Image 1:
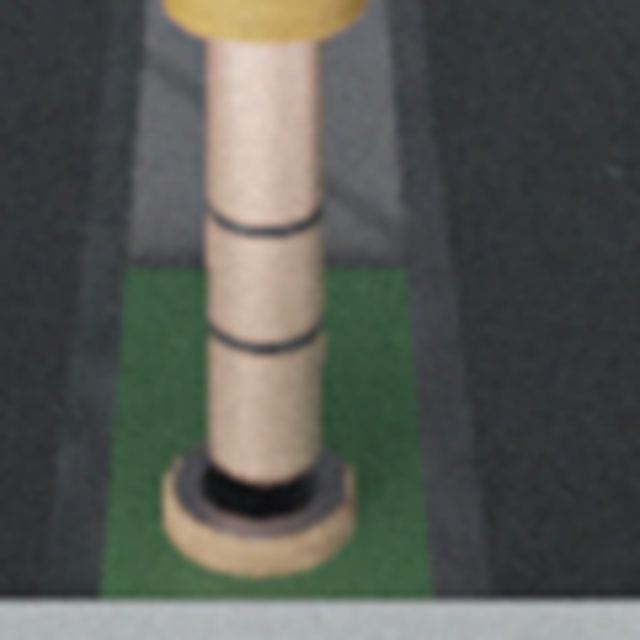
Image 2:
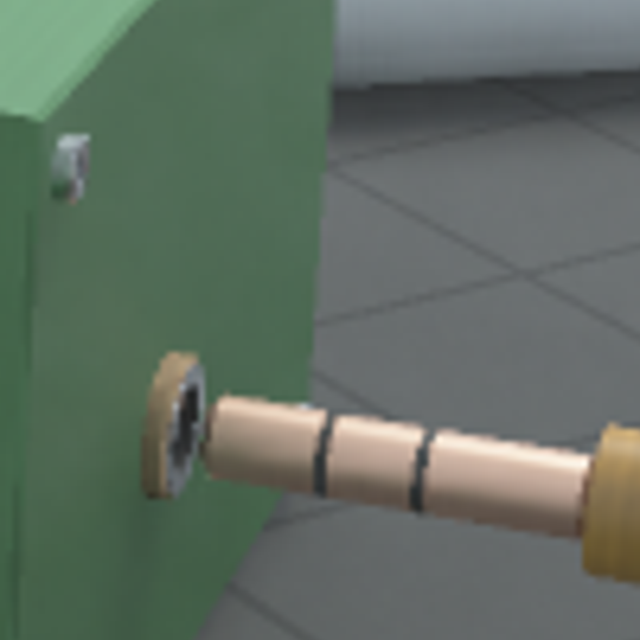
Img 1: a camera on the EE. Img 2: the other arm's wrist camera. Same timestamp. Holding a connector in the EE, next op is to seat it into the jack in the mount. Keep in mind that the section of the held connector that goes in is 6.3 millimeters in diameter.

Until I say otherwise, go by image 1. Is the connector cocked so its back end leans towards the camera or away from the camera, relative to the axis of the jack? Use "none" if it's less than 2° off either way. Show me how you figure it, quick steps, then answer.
If it were straight, the connector would be seen about 54° from end-on
It's seen about 54° from end-on
Its back end leans 54 - 54 = 0°
Final answer: none

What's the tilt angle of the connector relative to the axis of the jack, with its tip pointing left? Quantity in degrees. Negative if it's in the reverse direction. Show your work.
Tip at (265, 457)
20 mm back along its center line: (265, 154)
If it were straight, that would be at (265, 154)
The difference has a component of 0.6 px right
At about 18.0 px/mm, that's 0.6 / 18.0 = 0.0 mm
Its back end leans asin(0.0 / 20) = 0° that way
Final answer: 0
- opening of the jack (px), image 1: (260, 484)
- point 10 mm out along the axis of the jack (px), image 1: (260, 336)
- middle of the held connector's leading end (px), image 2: (207, 434)
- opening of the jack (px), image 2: (185, 429)
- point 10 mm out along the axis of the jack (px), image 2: (313, 450)
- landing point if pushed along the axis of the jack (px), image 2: (184, 430)
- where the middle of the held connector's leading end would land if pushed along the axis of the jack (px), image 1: (265, 484)
